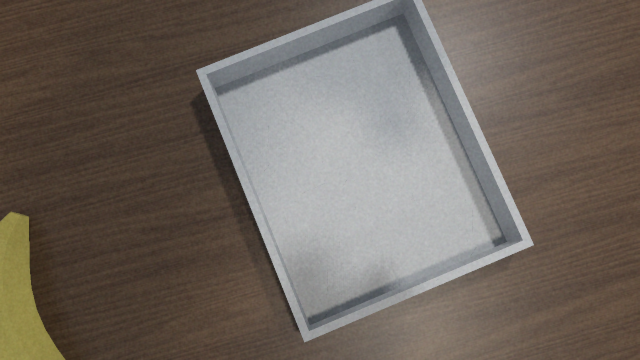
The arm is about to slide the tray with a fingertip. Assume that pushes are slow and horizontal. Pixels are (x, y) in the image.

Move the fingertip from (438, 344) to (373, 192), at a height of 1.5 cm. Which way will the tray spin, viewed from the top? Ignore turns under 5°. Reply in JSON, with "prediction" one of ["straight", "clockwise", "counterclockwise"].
{"prediction": "straight"}
